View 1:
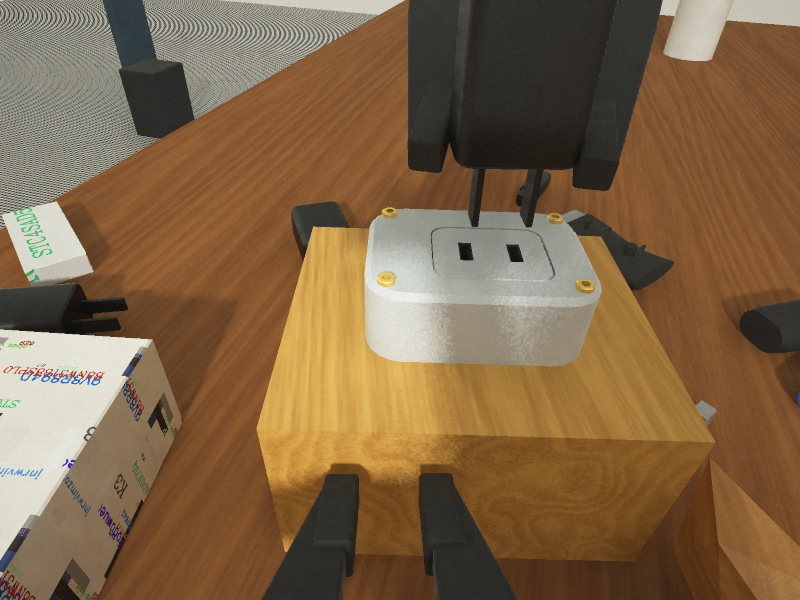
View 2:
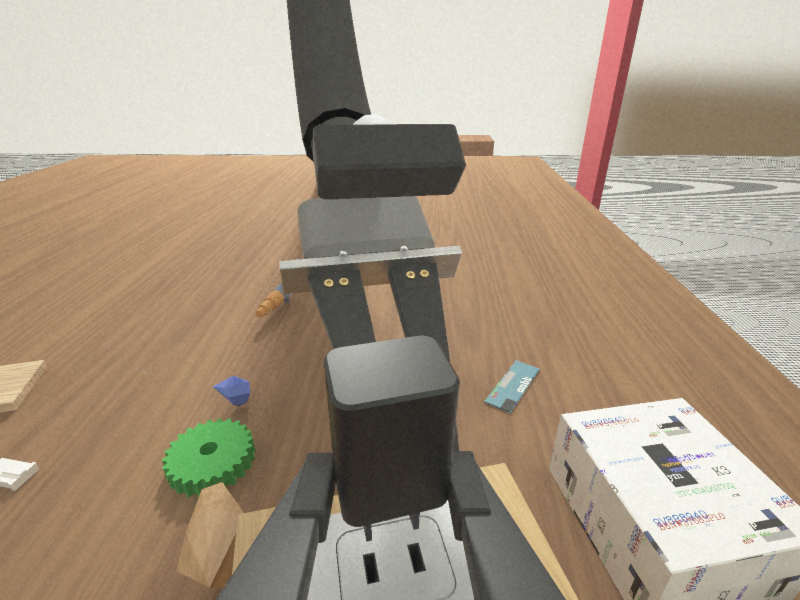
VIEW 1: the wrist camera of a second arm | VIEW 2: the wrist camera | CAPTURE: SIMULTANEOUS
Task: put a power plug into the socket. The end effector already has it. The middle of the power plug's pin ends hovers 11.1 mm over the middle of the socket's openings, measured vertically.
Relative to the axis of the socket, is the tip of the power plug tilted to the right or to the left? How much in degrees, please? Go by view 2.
left, 1°
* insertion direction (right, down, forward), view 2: [0.01, 0.88, 0.48]

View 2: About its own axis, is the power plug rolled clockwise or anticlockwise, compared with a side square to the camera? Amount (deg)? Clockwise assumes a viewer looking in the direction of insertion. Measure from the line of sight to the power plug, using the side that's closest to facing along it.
anticlockwise, 14°
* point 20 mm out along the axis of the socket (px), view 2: (392, 515)
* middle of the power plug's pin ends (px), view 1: (499, 221)

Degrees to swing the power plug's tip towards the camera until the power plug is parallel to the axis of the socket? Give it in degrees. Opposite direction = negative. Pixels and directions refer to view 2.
1
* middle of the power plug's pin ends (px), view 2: (390, 525)
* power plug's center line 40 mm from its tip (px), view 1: (528, 36)
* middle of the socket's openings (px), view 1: (490, 252)
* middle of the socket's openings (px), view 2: (393, 562)
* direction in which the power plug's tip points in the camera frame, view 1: [-0.02, 0.80, 0.60]

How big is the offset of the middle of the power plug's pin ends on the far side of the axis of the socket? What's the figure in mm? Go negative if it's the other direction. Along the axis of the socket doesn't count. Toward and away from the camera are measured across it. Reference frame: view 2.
4
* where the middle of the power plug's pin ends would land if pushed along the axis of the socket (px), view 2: (390, 550)
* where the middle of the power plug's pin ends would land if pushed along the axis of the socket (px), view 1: (492, 260)

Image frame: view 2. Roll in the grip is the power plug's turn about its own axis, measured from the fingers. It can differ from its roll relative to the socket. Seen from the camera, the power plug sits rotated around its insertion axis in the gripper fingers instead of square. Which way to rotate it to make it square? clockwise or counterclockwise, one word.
clockwise

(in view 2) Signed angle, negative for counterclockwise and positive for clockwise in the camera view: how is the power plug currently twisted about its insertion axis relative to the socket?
-2°
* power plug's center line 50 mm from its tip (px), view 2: (389, 381)
